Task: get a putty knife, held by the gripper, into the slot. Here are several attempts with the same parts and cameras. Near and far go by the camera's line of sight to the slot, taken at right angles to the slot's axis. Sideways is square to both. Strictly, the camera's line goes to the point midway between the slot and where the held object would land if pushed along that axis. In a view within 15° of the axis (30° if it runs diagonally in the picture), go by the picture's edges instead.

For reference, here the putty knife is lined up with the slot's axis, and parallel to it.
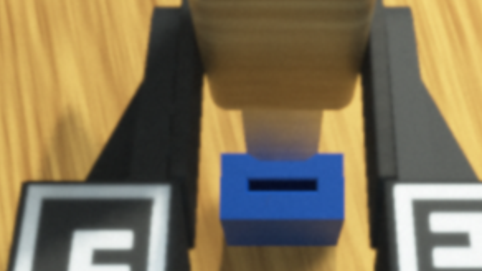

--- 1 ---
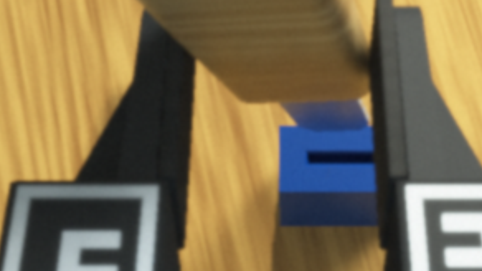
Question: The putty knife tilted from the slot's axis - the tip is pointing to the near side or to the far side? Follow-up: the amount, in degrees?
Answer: far side, 8°

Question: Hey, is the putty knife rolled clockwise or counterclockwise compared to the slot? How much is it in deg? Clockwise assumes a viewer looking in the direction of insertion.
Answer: 0°

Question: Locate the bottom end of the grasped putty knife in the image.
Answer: (338, 129)

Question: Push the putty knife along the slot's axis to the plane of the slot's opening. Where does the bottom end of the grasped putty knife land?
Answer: (333, 157)

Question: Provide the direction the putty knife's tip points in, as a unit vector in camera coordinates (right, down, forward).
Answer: [0.16, 0.23, 0.96]

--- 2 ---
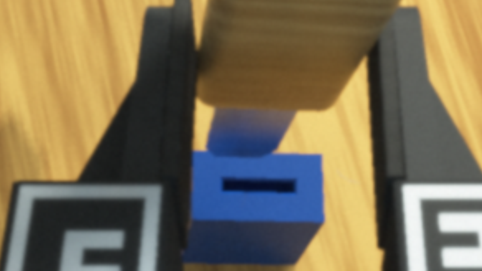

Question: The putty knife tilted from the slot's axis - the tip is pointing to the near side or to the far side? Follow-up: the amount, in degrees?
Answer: far side, 7°

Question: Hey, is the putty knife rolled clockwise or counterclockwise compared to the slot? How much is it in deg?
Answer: clockwise, 1°

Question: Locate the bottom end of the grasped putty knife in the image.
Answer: (237, 155)

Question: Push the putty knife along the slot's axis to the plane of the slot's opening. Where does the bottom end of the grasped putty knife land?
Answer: (230, 174)

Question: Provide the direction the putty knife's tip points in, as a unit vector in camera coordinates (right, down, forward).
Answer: [-0.13, 0.31, 0.94]

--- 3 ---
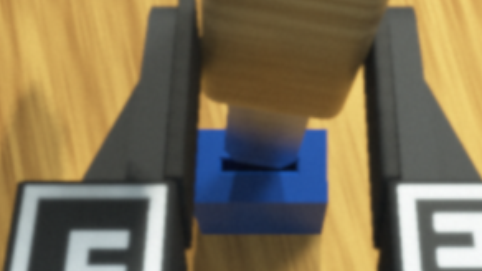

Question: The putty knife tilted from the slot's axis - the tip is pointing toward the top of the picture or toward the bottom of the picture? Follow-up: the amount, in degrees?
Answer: 0°

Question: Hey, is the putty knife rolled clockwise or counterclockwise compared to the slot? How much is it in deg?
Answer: clockwise, 8°

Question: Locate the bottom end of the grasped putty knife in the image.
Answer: (257, 163)

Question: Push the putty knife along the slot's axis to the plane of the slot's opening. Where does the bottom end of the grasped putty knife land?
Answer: (258, 164)

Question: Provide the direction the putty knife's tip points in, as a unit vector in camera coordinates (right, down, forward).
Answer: [-0.07, 0.33, 0.94]

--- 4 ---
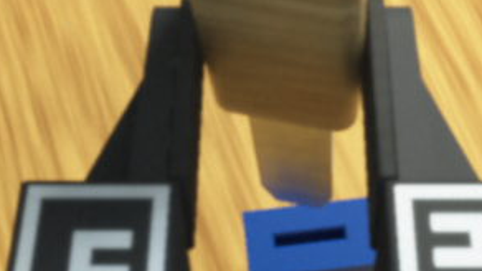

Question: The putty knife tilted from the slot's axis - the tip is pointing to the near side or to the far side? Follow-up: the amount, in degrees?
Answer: far side, 1°

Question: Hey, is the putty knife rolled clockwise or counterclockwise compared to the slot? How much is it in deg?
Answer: clockwise, 19°

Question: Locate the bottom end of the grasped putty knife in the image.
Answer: (298, 203)

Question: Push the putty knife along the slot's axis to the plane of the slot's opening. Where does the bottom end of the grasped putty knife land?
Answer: (299, 237)

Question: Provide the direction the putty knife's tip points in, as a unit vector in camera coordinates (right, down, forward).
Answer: [0.05, 0.44, 0.90]

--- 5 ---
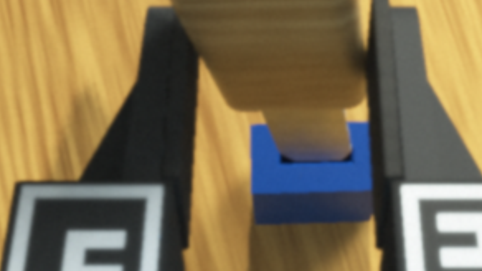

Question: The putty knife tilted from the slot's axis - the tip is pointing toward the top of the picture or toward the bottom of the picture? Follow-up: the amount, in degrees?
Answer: 0°

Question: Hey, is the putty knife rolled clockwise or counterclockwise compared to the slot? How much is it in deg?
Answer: clockwise, 2°

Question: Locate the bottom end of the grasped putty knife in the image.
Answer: (318, 159)

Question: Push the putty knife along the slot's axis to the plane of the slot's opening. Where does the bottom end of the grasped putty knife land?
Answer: (316, 173)

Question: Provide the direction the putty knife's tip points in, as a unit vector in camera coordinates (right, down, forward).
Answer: [0.10, 0.32, 0.94]

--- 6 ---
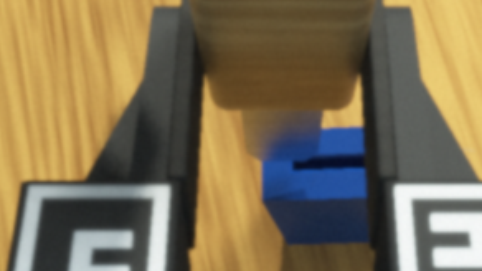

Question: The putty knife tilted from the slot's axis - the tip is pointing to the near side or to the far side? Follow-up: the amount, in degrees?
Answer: far side, 7°

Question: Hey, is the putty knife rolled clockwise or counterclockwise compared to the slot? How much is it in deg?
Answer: 0°

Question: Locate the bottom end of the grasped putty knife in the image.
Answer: (282, 159)

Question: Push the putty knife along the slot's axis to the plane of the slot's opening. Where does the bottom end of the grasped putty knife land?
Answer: (285, 165)

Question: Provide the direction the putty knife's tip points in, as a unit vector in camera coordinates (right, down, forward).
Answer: [0.00, 0.32, 0.95]

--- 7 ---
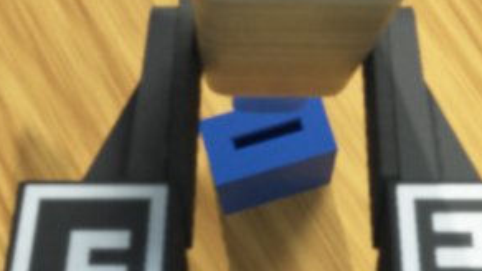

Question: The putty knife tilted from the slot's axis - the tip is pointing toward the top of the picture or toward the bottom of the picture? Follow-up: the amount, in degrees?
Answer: up, 8°

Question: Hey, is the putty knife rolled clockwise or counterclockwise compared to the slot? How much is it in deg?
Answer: clockwise, 17°

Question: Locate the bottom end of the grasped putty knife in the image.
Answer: (266, 111)

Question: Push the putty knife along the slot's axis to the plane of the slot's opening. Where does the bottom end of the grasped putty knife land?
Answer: (267, 132)

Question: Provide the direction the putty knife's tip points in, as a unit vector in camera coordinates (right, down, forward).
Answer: [-0.05, 0.18, 0.98]
